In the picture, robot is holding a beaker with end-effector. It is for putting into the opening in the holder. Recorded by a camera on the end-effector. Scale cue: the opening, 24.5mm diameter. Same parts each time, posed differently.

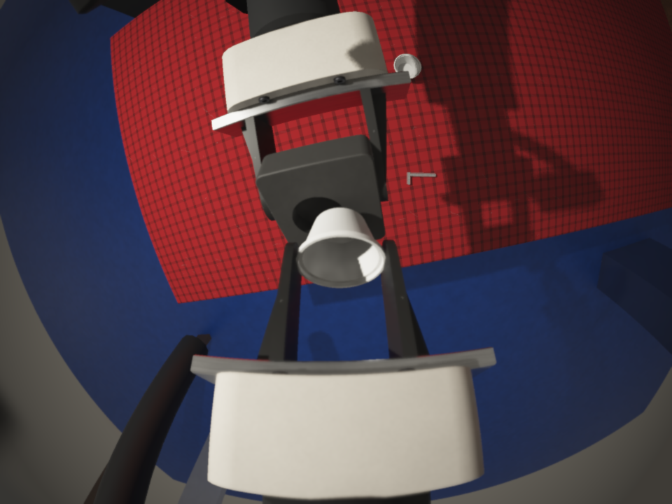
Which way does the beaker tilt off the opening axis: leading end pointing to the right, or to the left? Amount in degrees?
1 deg left
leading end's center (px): [339, 226]
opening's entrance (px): [319, 217]

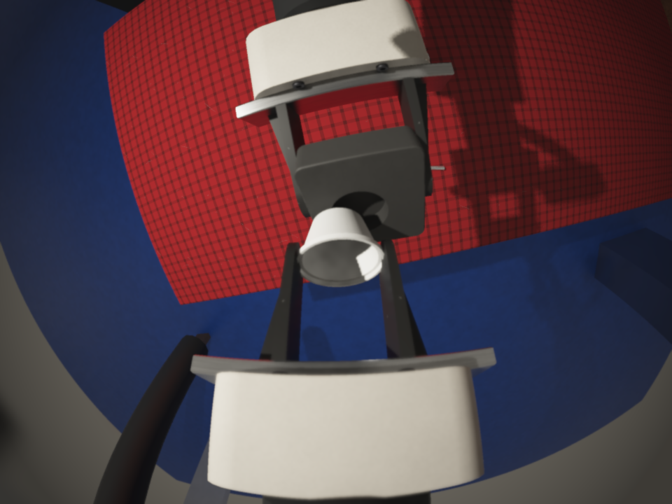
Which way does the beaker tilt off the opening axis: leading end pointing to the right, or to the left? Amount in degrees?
1 deg left
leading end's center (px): [338, 225]
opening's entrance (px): [359, 213]

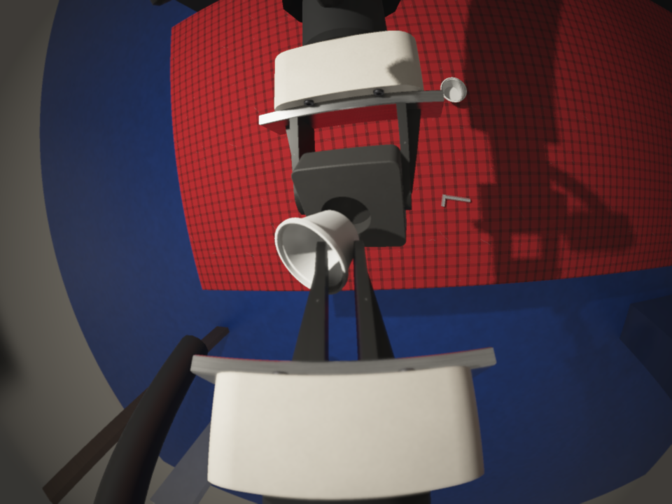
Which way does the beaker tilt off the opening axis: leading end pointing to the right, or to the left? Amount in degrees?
24 deg right
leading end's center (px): [336, 233]
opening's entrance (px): [345, 217]

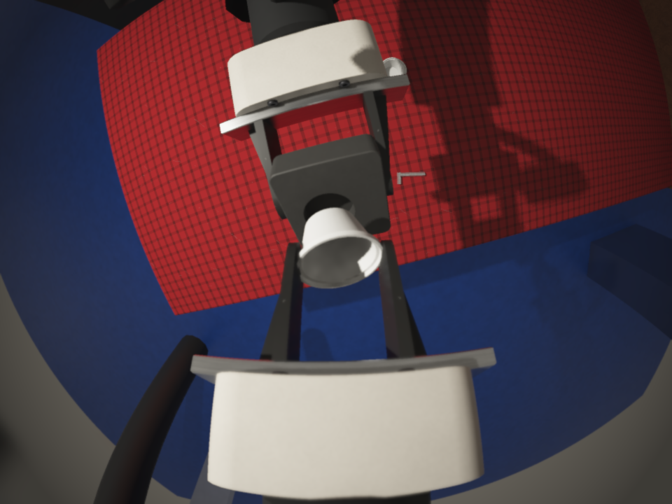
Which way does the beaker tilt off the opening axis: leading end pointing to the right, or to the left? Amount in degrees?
8 deg left
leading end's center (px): [330, 226]
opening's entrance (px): [329, 213]

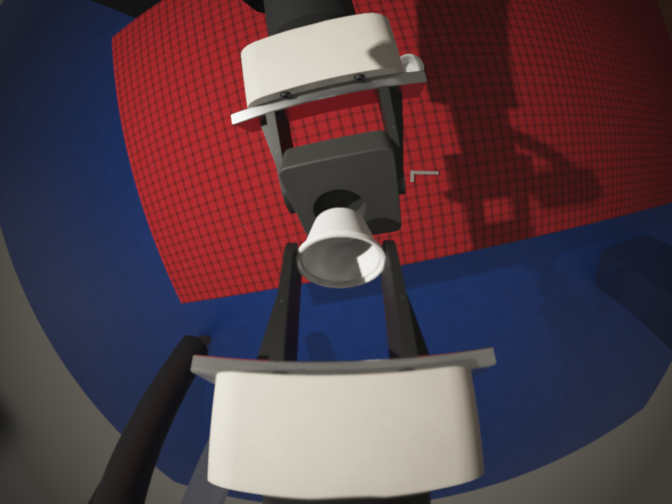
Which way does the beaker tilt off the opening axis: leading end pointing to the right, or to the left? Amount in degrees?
0 deg
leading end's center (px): [339, 226]
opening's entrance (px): [339, 209]

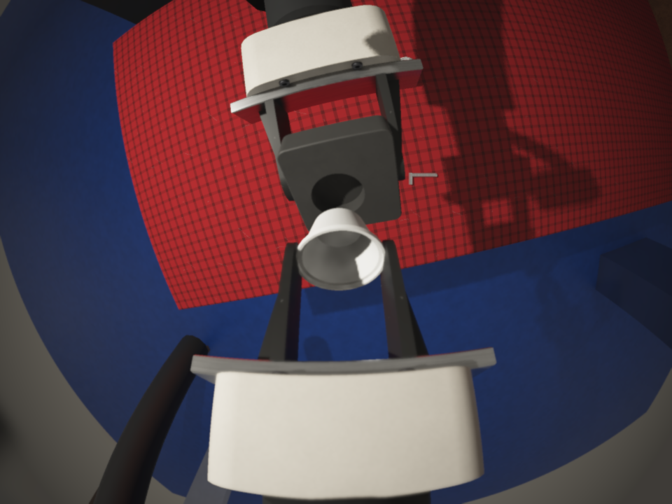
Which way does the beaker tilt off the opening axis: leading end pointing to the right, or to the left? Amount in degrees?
1 deg left
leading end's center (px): [338, 228]
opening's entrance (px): [338, 195]

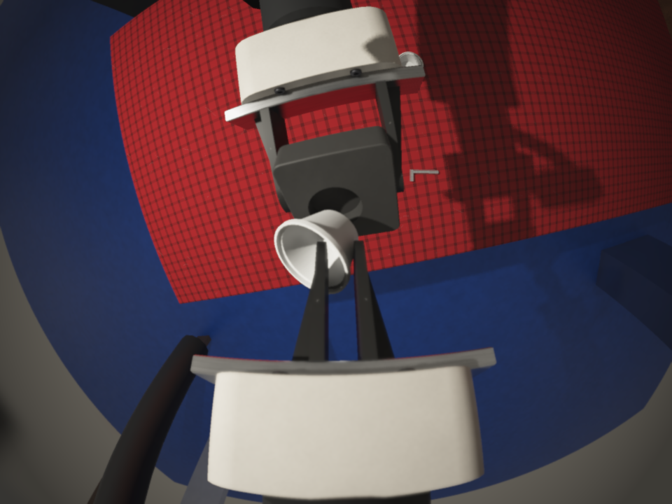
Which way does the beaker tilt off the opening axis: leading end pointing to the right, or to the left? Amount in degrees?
32 deg right
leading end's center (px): [335, 232]
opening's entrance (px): [335, 208]

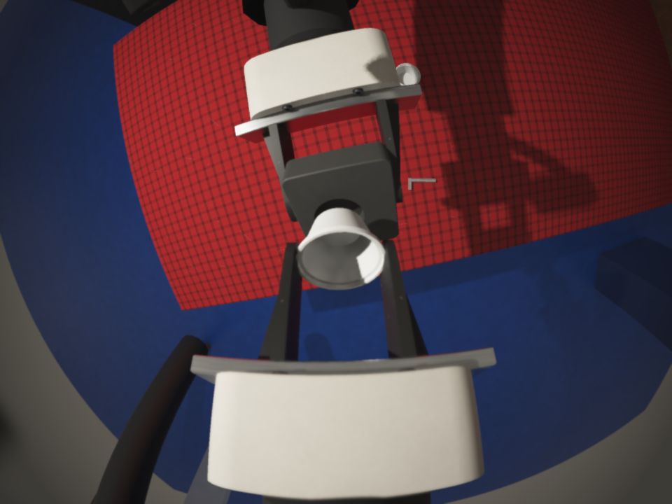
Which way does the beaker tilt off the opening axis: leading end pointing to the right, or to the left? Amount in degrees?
1 deg left
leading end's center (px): [338, 228]
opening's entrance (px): [339, 218]
